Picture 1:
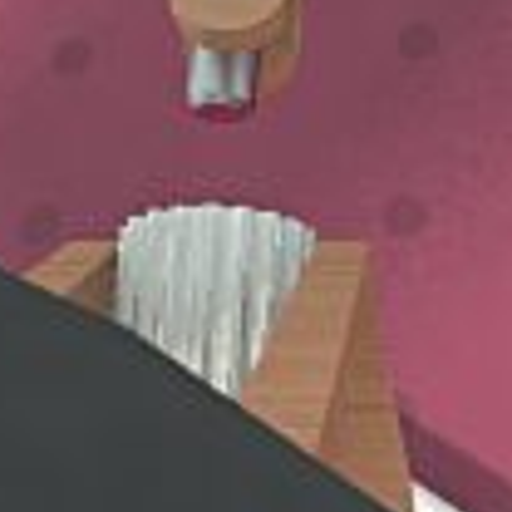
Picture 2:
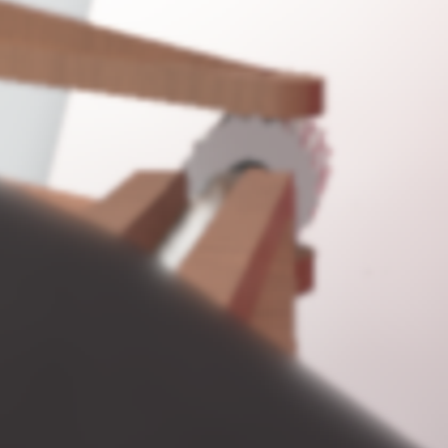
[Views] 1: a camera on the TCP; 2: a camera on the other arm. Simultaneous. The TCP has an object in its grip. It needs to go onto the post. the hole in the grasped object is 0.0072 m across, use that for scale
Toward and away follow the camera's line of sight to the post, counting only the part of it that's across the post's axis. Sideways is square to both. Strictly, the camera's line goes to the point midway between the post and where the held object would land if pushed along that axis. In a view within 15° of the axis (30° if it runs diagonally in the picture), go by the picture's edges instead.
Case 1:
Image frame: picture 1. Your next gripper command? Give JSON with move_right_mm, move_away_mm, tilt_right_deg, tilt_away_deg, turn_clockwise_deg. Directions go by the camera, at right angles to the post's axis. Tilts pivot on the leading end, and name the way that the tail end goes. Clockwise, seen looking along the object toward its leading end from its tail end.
{"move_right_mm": -1.7, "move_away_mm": -0.6, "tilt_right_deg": -2, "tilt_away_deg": 0, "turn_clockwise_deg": 0}
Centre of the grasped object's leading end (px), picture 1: (221,237)
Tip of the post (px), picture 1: (219,113)
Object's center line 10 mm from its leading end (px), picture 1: (211,344)
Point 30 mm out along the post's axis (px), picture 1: (175,431)
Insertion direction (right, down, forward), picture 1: [0.04, -0.87, 0.49]
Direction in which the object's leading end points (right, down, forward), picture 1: [0.00, -0.87, 0.48]
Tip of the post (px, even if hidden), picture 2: (227,197)
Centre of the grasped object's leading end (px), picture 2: (248,187)
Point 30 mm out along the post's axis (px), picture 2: (259,146)
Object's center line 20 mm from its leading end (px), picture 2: (267,160)
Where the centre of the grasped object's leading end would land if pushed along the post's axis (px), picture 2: (234,211)
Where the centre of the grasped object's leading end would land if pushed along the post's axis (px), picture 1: (236,118)
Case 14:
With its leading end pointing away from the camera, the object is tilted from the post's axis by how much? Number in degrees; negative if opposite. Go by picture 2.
-2
